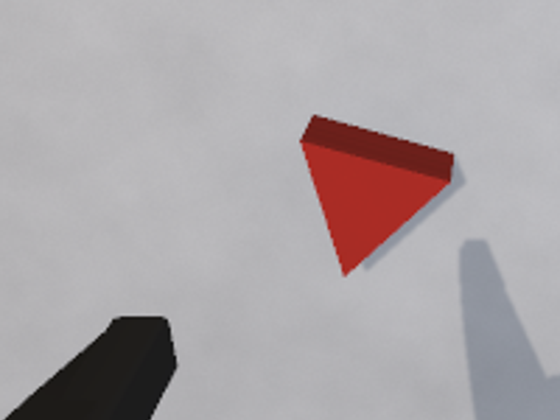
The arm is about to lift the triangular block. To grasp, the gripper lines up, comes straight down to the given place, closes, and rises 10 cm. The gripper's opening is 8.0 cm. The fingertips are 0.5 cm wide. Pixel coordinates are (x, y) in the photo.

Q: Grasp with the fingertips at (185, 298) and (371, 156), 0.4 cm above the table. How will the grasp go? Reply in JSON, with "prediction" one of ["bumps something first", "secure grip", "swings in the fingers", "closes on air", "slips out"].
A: {"prediction": "bumps something first"}
